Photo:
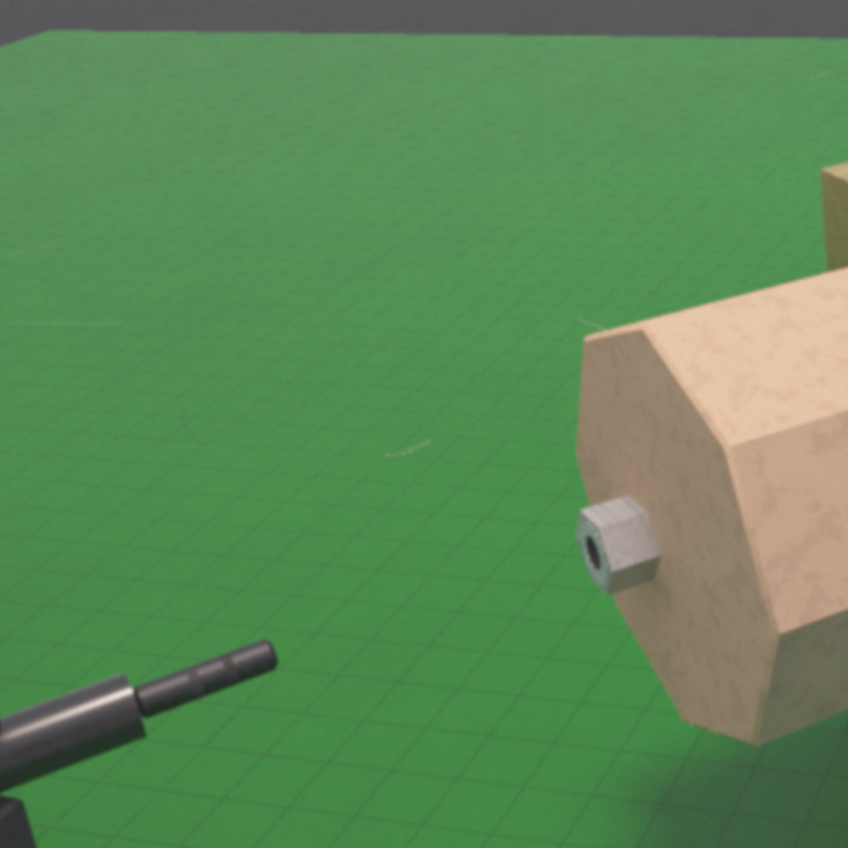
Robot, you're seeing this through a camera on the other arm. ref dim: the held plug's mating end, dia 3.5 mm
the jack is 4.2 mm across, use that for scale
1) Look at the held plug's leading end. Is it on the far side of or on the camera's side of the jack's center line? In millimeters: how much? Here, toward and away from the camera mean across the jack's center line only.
camera's side, 0.9 mm
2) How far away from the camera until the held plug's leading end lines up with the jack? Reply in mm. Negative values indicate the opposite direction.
+0.9
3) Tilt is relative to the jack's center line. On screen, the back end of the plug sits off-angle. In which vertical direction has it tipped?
Down
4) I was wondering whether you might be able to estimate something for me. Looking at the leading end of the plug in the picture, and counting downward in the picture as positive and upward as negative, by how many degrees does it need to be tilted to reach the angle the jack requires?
+3°
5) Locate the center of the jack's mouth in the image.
[593, 553]
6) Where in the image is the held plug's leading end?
[274, 652]
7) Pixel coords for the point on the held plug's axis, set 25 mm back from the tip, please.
[19, 748]
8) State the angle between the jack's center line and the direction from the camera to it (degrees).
73 degrees
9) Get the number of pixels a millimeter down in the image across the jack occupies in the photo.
8.7
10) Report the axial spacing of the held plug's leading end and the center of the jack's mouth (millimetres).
36.3 mm
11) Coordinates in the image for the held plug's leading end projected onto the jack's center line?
[274, 657]
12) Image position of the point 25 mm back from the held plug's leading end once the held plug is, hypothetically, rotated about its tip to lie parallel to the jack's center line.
[15, 737]
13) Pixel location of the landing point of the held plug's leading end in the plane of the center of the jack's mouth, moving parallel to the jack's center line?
[594, 548]
